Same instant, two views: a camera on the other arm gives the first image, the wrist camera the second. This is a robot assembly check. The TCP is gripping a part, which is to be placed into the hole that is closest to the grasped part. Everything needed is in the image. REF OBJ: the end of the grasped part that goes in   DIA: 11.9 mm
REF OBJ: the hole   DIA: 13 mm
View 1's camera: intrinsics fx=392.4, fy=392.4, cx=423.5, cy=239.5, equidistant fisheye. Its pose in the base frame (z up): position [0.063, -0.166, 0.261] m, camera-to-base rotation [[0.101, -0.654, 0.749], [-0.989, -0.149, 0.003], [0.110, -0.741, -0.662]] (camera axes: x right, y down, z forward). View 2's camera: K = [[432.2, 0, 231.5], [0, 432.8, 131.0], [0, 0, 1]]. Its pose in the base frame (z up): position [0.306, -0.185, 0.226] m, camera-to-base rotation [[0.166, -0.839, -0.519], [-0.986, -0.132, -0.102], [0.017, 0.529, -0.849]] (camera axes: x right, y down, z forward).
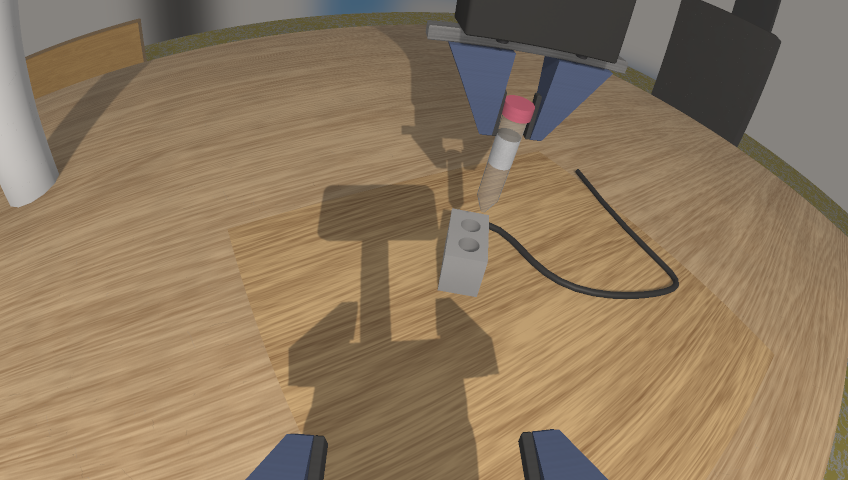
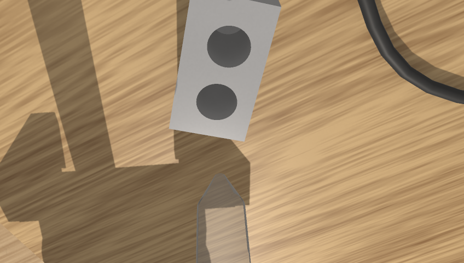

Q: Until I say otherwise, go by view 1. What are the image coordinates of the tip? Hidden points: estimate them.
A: (482, 210)
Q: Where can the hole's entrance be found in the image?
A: (469, 244)
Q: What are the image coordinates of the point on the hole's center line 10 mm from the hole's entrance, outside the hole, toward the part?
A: (472, 232)
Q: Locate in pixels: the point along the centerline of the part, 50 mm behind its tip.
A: (509, 134)
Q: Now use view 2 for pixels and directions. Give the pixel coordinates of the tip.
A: (219, 177)
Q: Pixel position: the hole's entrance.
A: (216, 102)
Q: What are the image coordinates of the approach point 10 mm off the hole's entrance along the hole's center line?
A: (216, 118)
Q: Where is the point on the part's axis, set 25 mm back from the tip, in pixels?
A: (223, 257)
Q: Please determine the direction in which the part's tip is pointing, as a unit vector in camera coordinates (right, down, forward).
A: [-0.05, -0.62, 0.78]
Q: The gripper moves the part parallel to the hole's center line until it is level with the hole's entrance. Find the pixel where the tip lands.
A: (220, 118)
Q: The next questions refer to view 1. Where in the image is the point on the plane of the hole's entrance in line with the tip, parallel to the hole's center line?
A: (472, 251)
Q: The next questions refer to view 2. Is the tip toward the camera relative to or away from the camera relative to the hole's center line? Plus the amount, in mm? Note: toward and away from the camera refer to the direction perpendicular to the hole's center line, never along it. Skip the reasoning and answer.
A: away, 5.8 mm
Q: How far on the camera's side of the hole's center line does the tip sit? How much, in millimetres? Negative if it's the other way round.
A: -5.8
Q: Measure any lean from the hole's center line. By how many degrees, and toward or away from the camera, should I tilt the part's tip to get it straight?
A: 7 degrees, away from the camera.
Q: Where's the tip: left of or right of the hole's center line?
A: right
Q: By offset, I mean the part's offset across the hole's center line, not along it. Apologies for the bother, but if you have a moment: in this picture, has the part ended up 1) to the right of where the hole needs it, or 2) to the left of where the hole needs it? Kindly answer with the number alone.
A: 1
